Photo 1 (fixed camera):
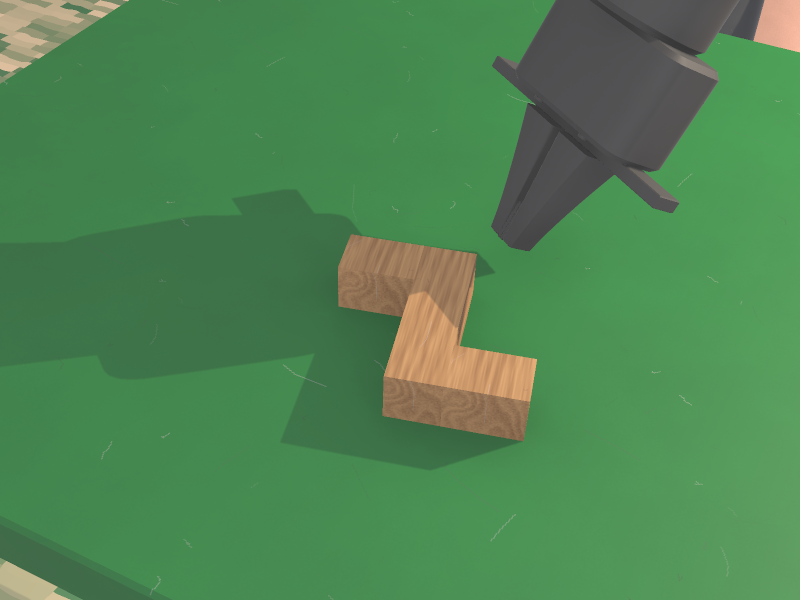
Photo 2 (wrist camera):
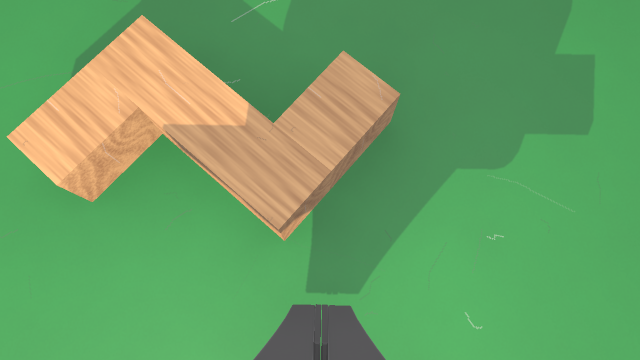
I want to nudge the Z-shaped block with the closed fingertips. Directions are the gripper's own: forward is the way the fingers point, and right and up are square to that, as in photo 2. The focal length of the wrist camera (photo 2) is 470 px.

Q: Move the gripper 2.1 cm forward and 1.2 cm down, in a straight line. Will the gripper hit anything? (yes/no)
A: yes
